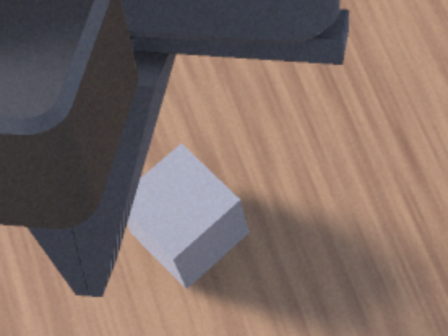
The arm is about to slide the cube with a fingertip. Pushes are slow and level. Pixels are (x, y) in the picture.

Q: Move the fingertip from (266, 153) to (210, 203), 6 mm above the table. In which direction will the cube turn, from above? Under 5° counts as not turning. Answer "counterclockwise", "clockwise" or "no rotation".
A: no rotation
